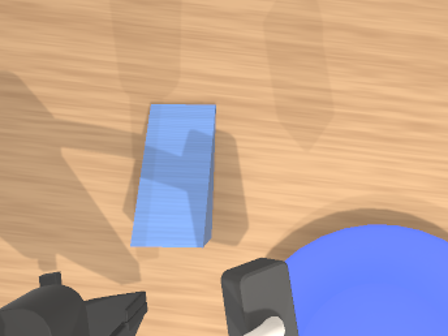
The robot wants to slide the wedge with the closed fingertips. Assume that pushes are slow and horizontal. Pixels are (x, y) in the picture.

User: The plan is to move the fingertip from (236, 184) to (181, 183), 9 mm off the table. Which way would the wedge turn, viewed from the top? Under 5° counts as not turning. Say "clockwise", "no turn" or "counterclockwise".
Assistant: counterclockwise
